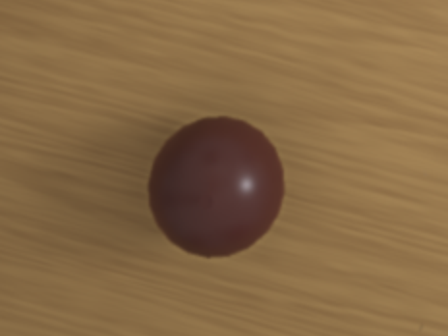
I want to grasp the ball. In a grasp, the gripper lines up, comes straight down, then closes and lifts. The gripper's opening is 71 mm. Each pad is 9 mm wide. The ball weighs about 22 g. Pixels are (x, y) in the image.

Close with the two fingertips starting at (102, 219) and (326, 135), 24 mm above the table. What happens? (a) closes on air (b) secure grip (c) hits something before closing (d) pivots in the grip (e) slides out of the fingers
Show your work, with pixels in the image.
Way in: clear.
The fingers overlap it by 17 mm from their tips.
Width at the pads: 39 mm
Once gripped, the pads press on it about 10° from head-on.
Weight: about 22 g
Center of mass: (217, 185), 3 mm horizontally from the middle of where it's gripped
The pads can hold that.
Answer: b
